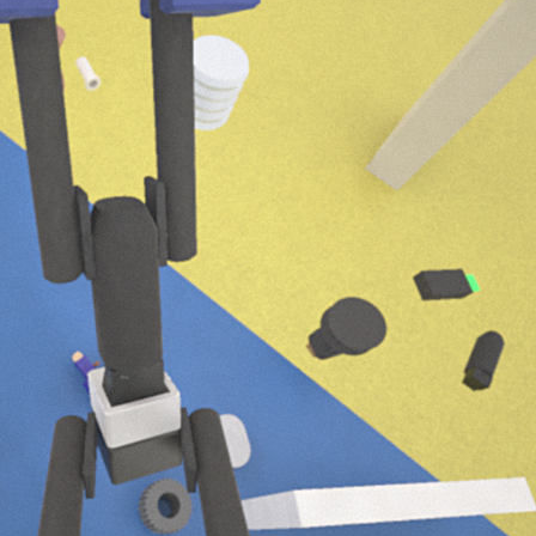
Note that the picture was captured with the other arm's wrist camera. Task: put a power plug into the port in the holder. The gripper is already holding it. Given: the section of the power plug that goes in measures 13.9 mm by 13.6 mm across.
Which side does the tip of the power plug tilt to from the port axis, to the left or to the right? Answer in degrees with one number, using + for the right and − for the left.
0

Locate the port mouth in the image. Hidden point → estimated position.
[131, 382]

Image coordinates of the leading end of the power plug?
[132, 382]

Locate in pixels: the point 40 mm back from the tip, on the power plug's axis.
[121, 242]

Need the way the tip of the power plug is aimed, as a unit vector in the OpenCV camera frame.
[0.05, 0.93, 0.36]

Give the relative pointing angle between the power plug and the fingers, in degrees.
0°

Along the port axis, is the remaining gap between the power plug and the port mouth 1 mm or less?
yes

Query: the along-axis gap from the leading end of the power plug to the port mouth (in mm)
0.2 mm

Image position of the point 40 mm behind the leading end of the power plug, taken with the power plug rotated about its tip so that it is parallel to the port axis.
[121, 242]

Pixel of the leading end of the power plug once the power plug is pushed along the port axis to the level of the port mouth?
[132, 382]
